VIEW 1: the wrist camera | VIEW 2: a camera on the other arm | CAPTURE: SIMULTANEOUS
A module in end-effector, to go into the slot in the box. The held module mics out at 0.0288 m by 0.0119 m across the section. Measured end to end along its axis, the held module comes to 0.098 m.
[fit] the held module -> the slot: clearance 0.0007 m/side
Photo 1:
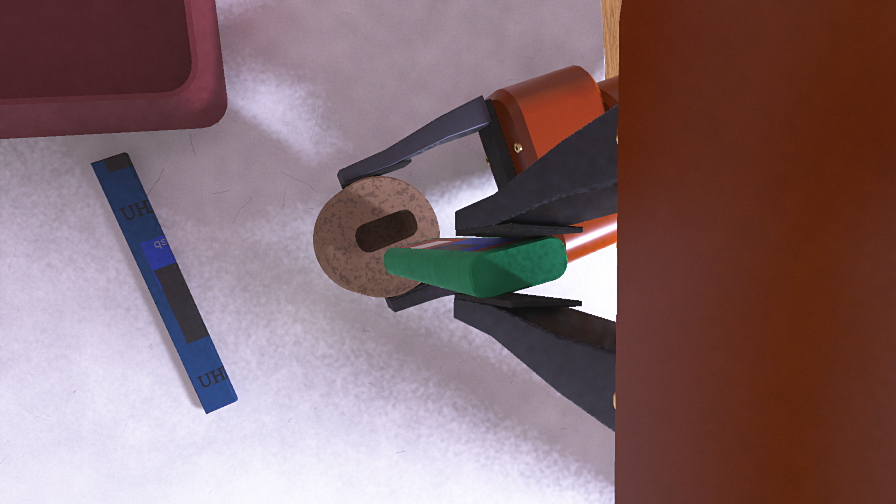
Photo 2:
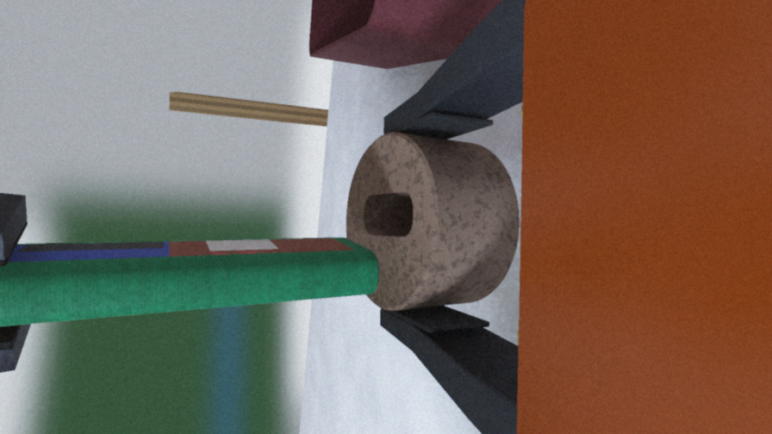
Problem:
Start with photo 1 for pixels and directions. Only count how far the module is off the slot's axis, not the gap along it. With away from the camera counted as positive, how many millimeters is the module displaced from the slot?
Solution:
8.0 mm
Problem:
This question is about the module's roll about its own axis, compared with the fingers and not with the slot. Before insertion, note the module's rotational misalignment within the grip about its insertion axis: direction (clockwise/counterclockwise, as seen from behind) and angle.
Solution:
Counterclockwise, 15°
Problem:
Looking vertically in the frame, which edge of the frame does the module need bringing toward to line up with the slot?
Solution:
The top edge
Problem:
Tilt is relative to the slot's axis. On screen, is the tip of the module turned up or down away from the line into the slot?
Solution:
up
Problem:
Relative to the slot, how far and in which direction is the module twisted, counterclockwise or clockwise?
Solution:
It's twisted 8° clockwise.
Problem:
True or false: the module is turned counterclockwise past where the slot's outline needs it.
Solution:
False
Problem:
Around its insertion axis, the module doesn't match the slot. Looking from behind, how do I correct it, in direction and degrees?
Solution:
Counter-clockwise by 8°
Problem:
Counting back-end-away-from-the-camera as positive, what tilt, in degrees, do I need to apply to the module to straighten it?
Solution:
3 degrees
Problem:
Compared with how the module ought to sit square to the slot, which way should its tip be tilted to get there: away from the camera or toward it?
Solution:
Toward it
